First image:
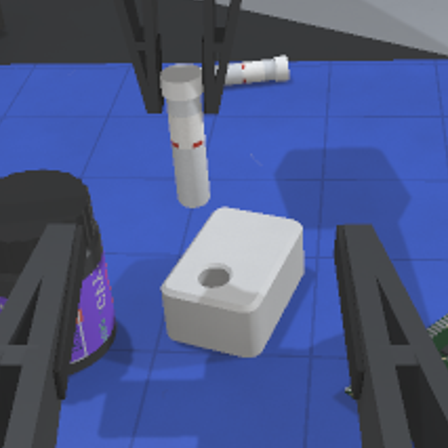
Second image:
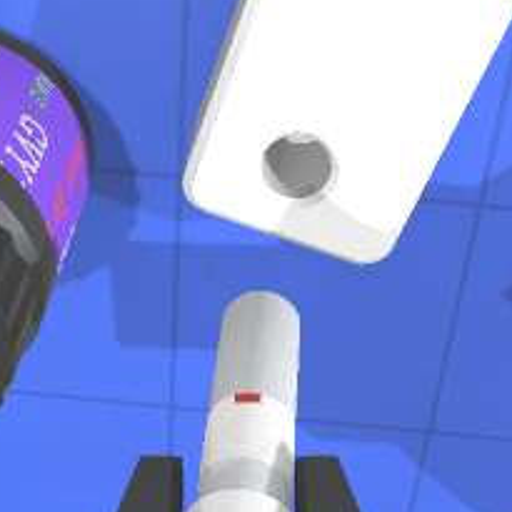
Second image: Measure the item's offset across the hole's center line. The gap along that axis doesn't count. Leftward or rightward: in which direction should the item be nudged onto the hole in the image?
Rightward
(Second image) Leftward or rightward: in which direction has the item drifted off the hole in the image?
Leftward
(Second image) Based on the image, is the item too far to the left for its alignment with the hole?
Yes
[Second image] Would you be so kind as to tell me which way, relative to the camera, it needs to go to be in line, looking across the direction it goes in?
Toward the camera
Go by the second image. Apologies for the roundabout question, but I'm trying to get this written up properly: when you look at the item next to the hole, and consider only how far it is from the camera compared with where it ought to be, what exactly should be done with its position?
Move it closer to the camera
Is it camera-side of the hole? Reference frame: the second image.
No.
